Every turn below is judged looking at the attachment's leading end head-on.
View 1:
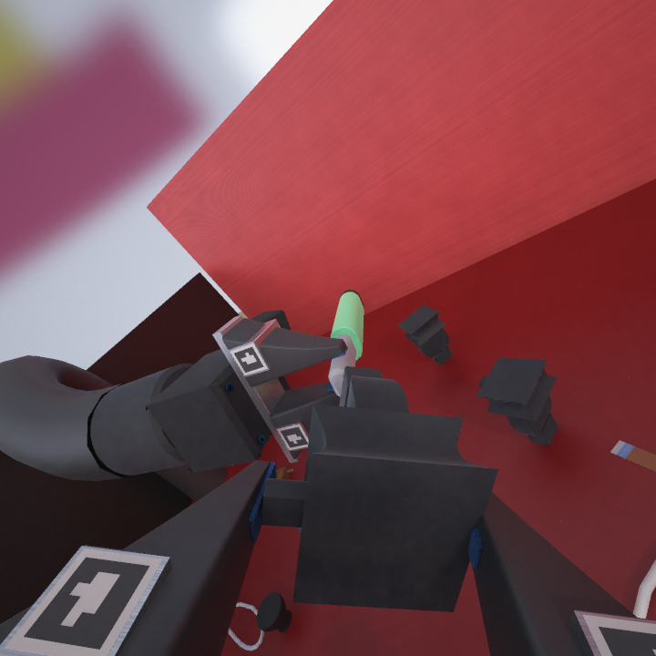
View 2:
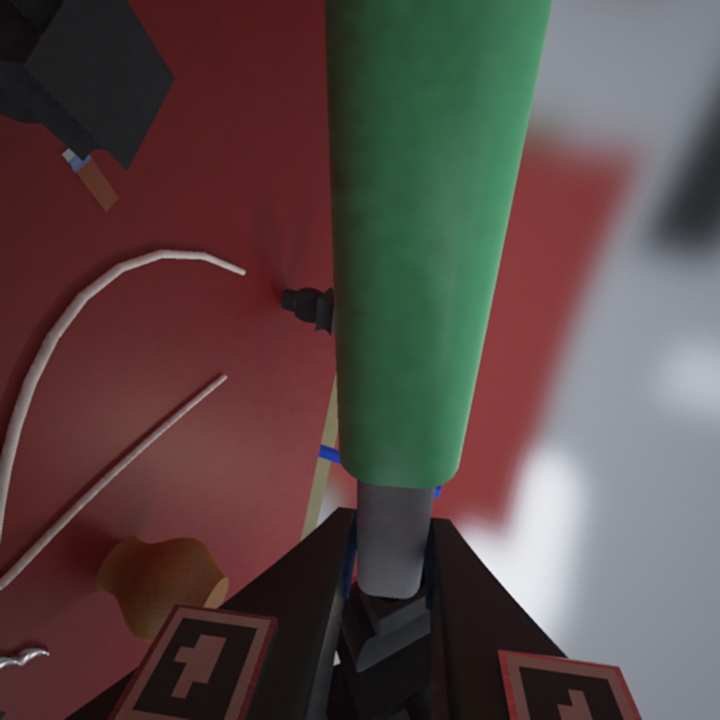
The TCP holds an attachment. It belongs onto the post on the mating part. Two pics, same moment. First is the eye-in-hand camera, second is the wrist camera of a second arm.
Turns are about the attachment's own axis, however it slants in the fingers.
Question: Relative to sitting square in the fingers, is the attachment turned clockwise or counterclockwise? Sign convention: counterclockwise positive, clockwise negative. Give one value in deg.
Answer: 5.9
